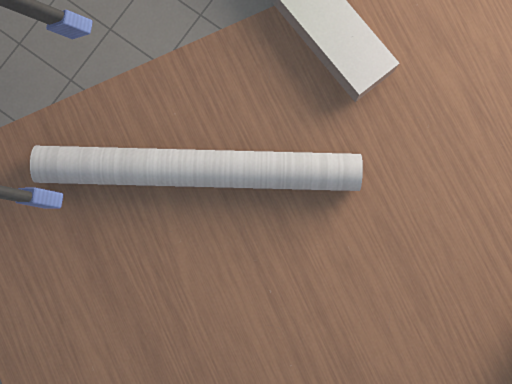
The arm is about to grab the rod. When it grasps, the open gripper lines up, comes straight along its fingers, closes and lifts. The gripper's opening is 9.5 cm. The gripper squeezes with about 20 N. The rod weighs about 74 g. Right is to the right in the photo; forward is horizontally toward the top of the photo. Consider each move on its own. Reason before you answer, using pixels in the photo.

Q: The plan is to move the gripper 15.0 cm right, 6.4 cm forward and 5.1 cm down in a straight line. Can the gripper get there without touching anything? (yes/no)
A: Path of the gripper's tip: [68, 114] to [314, 39]
Height above the table: 3.7 cm to -1.4 cm
After 3.4 cm, a finger hits the rod at [100, 175].
Answer: no

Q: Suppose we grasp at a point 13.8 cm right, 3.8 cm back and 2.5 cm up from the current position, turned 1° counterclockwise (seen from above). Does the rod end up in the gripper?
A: Open fingertips: [295, 257] and [314, 87]
Their height above the table: 6.2 cm
Way in: clear.
Between the pads: nothing. They close 4.6 cm short of it.
Answer: No

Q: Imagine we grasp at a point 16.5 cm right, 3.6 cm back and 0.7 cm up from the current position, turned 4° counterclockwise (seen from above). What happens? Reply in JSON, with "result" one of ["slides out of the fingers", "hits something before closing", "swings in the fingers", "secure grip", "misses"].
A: Open fingertips: [346, 255] and [354, 91]
Their height above the table: 4.4 cm
Way in: clear.
Between the pads: nothing. They close 2.1 cm to the side of it.
Answer: {"result": "misses"}

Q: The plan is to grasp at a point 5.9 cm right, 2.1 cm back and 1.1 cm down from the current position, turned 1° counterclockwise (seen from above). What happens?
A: Open fingertips: [158, 230] and [180, 76]
Their height above the table: 2.5 cm
Way in: clear.
The fingers overlap it by 0.5 cm from their tips.
They meet a corner or a slope.
That's too steep for friction to hold.
Answer: It slips out of the fingers as they lift.

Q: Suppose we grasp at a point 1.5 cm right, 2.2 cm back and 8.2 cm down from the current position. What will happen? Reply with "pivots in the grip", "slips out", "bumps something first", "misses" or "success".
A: Open fingertips: [107, 240] and [128, 107]
Their height above the table: -4.5 cm
Way in: a finger hits the table at [26, 76].
Answer: bumps something first

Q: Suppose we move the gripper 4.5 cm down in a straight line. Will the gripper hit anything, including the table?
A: Path of the gripper's tip: [68, 114] to [85, 130]
Height above the table: 3.7 cm to -0.8 cm
After 3.0 cm, a finger hits the table at [83, 53].
Answer: Yes
